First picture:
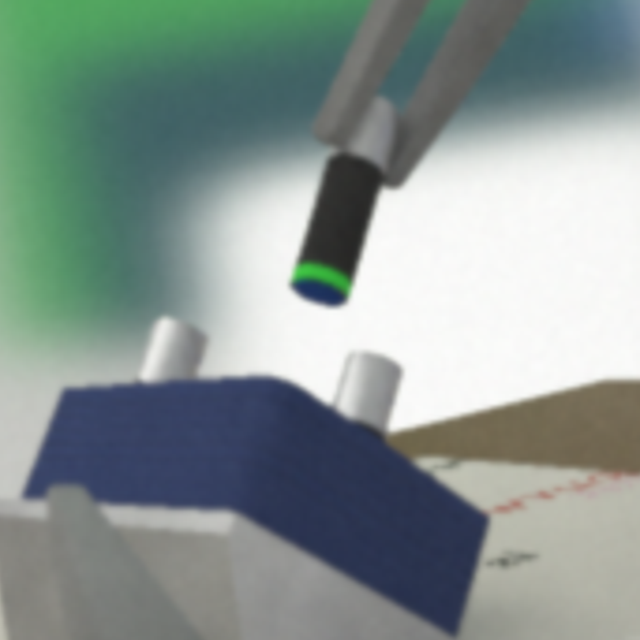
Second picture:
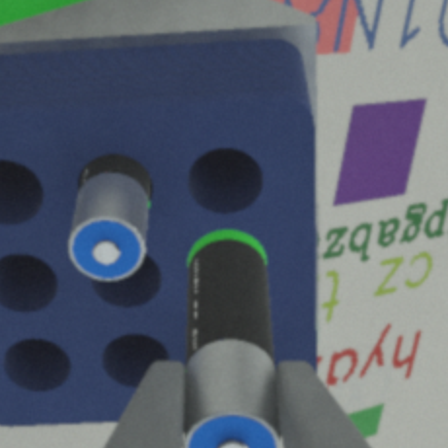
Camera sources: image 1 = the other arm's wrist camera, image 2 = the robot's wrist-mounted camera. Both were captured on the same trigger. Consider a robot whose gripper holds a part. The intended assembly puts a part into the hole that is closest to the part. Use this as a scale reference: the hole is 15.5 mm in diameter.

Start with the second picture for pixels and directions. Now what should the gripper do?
It's lined up and straight, so push it straight in.
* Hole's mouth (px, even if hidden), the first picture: x=281, y=414
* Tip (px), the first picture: x=318, y=294
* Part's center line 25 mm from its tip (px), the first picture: x=346, y=198
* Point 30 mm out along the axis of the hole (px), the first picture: x=320, y=291
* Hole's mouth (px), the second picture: x=225, y=181
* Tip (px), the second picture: x=227, y=262
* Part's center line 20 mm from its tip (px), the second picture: x=228, y=327
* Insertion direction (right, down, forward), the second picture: [0.01, -0.54, 0.84]
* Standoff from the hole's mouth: 29.4 mm
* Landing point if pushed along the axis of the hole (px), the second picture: x=225, y=183
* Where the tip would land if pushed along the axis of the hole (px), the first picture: x=280, y=414
